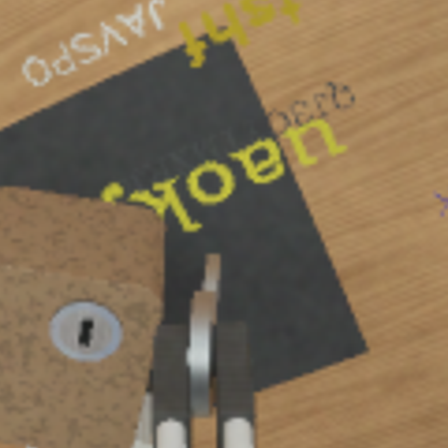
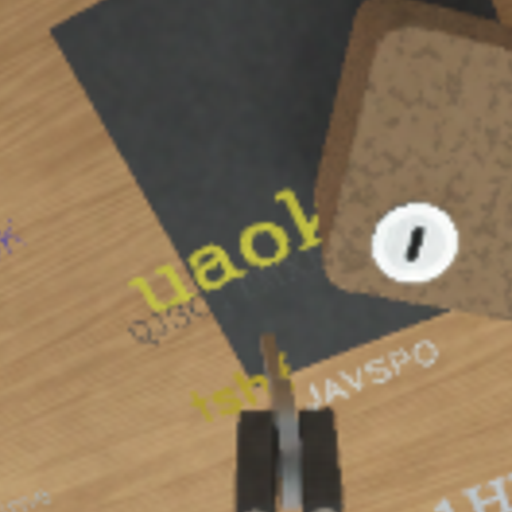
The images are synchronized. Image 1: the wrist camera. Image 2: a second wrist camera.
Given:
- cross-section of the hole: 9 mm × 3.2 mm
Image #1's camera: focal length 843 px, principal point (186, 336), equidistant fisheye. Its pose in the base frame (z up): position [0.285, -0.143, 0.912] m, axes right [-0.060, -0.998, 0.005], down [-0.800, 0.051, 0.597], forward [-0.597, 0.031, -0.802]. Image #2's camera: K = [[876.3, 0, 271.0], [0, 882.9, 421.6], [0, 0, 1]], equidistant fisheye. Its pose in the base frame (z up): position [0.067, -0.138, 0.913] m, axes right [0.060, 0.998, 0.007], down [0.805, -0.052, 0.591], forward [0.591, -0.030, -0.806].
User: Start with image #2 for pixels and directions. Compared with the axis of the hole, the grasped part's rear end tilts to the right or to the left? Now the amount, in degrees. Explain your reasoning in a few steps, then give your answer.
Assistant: Tip at (267, 342)
50 mm back along its center line: (291, 481)
If it were straight, that would be at (268, 479)
The difference has a component of 21.8 px to the right
At about 5.19 px/mm, that's 21.8 / 5.19 = 4.2 mm
Its rear end leans asin(4.2 / 50) = 5° that way, so its tip points to the left
Final answer: right, 5°

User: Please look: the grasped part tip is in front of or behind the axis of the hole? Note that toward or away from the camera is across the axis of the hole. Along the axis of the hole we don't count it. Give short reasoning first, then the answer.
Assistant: Image #2: tip at (267, 342), hole at (415, 244)
Image #1: tip at (214, 261), hole at (85, 332)
Let g be the gap along the axis, d the offset away from image #2's camera, and s the offset to the right in image #2
s ≈ -37.7 mm
In image #2 it looks 10.2 mm out along the axis: 0.44 g + 0.88 d + 0.19 s = 10.2
In image #1 it looks -22.2 mm out along the axis: 0.6 g - 0.74 d + 0.29 s = -22.2
Solving: g = 3.4 mm, d = 18.0 mm
Final answer: behind

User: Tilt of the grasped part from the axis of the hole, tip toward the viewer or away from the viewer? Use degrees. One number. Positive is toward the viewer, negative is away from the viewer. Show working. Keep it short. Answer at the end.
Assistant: If it were straight, the grasped part would be seen about 31° from end-on
It's seen about 32° from end-on
Its rear end leans 32 - 31 = 1° away from the viewer, so its tip points toward the viewer
Final answer: 1

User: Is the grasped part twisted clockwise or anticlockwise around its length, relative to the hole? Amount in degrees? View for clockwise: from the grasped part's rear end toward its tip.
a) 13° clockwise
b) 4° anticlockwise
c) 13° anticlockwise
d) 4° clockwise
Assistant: c
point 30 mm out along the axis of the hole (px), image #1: (74, 406)
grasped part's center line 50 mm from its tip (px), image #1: (199, 389)
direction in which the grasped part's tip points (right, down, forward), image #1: [0.08, -0.58, 0.81]
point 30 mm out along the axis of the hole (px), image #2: (437, 307)
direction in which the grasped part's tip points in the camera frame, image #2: [-0.10, -0.60, 0.79]
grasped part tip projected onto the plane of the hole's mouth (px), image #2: (267, 335)
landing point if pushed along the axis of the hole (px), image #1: (213, 254)

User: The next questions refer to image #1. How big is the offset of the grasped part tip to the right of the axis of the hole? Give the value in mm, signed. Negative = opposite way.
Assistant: 31.9

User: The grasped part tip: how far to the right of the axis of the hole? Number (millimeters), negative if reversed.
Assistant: 31.9
